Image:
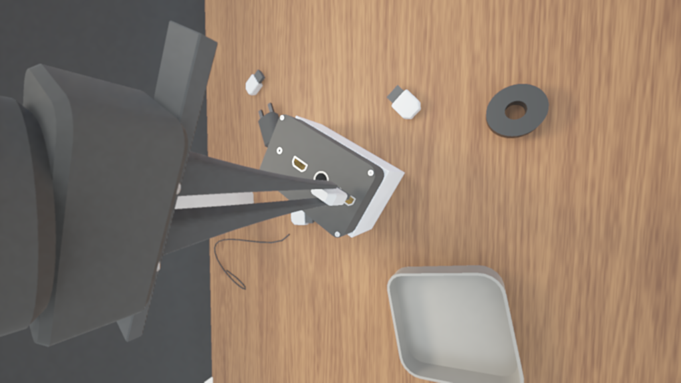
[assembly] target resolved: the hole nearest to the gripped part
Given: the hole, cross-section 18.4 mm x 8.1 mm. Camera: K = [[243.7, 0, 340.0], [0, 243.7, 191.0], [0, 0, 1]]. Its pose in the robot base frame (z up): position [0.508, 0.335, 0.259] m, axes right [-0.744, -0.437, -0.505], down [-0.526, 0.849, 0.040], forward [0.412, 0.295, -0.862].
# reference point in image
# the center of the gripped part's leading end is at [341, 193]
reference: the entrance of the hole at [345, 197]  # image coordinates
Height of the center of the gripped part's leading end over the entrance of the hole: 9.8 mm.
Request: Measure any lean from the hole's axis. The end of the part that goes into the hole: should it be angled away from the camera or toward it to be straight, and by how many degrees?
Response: Toward the camera, 3.4°
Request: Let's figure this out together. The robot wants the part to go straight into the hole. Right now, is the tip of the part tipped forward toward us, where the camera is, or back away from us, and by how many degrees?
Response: Back away from us, 3.4 degrees.
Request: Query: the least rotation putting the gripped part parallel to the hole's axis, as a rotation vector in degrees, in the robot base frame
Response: [-5, 1, 0]
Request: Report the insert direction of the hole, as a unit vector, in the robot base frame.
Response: [0.00, 0.00, -1.00]
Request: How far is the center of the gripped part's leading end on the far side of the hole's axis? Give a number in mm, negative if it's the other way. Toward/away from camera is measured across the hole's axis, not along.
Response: -2.2
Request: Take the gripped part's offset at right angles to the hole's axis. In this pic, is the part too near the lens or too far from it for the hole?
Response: Too near
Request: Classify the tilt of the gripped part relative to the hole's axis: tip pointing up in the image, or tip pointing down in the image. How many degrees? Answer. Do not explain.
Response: down, 3.2°
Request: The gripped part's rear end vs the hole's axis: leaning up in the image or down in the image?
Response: up
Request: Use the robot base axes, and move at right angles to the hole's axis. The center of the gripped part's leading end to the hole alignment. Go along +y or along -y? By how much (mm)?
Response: +y, 4.4 mm
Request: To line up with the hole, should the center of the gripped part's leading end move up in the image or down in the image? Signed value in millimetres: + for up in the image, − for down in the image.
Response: -3.8
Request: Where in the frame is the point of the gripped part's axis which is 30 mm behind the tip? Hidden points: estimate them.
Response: [324, 193]
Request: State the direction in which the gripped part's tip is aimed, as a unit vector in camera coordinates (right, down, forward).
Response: [0.46, 0.02, 0.89]
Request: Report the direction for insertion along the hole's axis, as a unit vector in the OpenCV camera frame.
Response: [0.51, -0.04, 0.86]
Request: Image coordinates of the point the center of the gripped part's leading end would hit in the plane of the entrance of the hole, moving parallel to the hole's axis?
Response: [346, 193]
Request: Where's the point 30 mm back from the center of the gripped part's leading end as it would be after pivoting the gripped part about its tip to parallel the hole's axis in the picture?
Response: [323, 195]
